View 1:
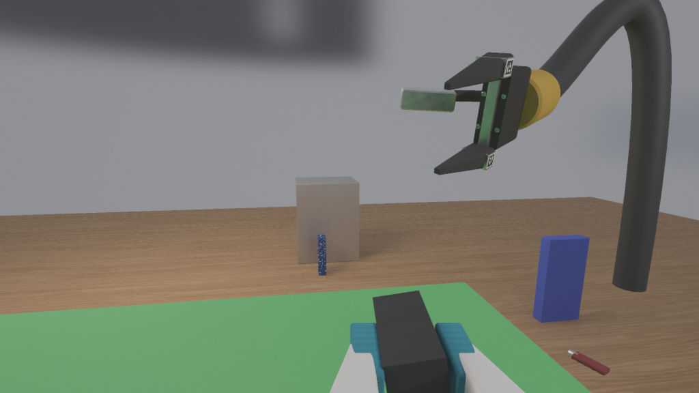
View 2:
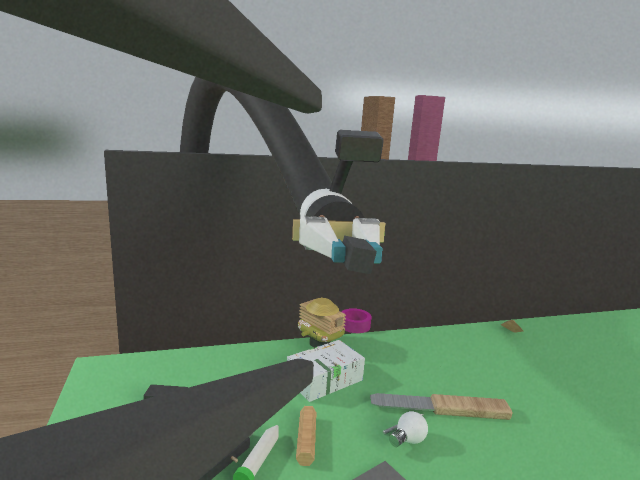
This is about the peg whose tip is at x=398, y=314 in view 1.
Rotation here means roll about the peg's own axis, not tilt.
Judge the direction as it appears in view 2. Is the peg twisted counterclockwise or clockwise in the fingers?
clockwise
